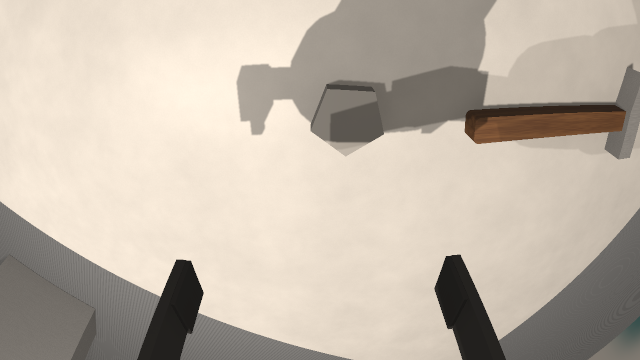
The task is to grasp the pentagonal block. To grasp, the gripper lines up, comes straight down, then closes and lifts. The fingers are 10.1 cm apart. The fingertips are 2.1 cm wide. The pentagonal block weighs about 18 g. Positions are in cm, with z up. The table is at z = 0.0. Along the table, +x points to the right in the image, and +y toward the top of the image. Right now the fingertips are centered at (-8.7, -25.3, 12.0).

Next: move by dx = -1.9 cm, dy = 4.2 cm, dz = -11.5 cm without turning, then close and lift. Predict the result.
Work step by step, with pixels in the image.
Open fingertips: (213, 97) and (365, 92)
Their height above the table: 0.4 cm
Way in: a finger hits the pentagonal block at (368, 91).
Answer: A finger hits the pentagonal block on the way in.

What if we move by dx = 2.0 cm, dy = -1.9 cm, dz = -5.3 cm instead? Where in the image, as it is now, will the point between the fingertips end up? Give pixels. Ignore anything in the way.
(353, 229)

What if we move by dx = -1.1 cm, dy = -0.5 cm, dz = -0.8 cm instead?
(291, 273)

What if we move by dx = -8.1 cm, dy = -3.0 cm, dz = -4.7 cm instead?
(184, 247)

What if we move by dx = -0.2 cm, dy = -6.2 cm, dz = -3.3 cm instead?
(314, 303)
